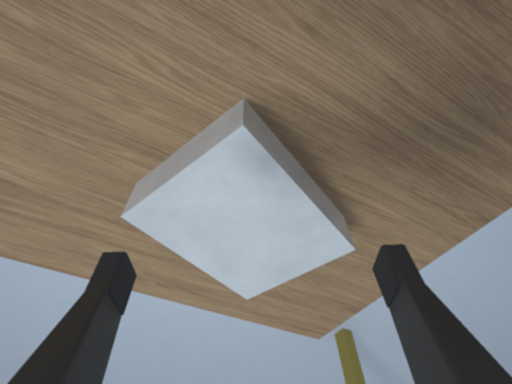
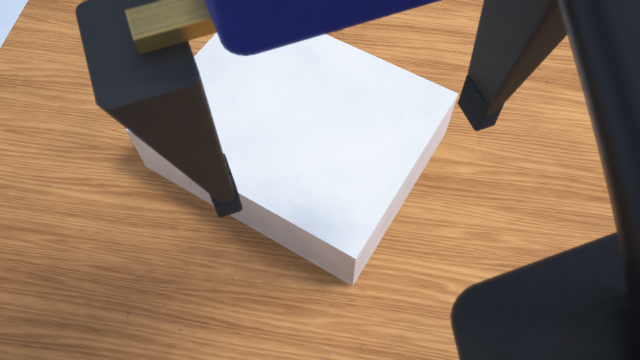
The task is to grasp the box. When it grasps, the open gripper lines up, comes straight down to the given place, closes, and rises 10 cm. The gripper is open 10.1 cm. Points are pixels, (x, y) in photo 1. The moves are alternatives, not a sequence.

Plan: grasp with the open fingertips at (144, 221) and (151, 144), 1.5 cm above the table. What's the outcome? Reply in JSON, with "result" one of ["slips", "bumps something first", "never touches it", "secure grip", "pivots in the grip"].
{"result": "slips"}

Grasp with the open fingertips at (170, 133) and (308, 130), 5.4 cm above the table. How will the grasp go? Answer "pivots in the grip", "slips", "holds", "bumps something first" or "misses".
misses
